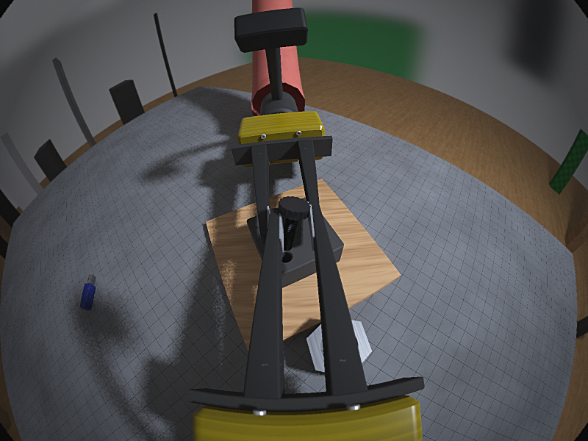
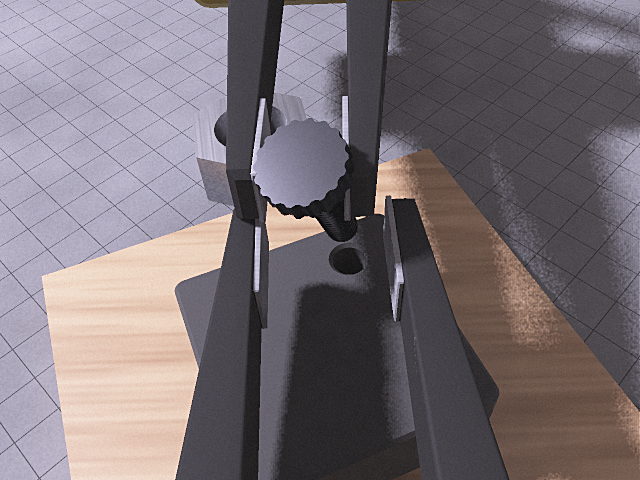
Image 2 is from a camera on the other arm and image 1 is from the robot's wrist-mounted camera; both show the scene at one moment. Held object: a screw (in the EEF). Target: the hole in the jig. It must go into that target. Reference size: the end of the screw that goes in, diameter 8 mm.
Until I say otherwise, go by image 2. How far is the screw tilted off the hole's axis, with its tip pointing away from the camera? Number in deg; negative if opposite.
17
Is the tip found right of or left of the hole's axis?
left
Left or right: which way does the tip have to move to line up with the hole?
right
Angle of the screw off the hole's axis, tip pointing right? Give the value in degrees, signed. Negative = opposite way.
13
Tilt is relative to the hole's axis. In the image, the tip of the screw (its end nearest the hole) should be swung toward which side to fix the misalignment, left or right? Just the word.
left
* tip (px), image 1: [286, 247]
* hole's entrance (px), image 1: [285, 256]
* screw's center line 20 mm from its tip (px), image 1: [291, 223]
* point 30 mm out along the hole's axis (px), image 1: [281, 232]
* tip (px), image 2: [342, 227]
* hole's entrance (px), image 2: [349, 258]
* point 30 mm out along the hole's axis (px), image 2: [347, 175]
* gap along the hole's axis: 12.5 mm
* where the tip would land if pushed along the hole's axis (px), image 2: [343, 259]
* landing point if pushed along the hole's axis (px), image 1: [287, 256]
